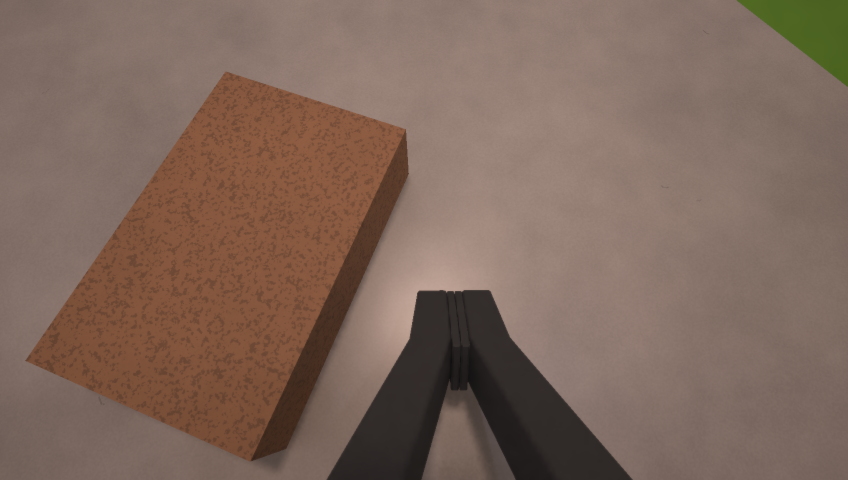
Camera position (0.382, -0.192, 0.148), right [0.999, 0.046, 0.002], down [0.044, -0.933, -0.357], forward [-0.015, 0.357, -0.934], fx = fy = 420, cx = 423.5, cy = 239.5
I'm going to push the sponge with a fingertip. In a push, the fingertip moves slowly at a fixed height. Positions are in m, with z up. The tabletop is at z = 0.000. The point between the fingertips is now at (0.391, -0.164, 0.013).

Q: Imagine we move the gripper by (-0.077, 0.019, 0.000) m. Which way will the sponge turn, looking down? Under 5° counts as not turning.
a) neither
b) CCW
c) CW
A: a
